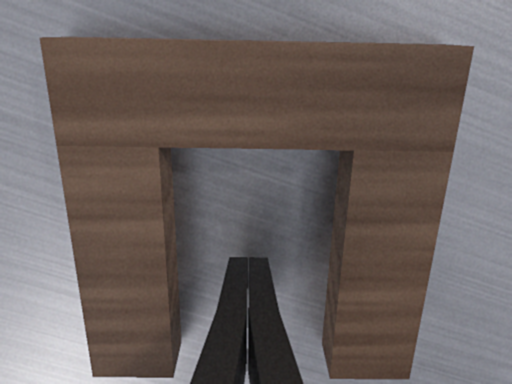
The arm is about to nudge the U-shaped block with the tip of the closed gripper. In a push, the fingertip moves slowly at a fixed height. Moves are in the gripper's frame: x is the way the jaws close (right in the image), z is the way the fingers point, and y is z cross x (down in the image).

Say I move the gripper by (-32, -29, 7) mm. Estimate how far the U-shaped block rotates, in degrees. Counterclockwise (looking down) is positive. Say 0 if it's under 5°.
-15

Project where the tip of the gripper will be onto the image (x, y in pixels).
(112, 179)

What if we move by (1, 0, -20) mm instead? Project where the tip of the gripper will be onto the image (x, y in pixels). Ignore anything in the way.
(249, 358)

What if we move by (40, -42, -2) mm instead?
(445, 153)
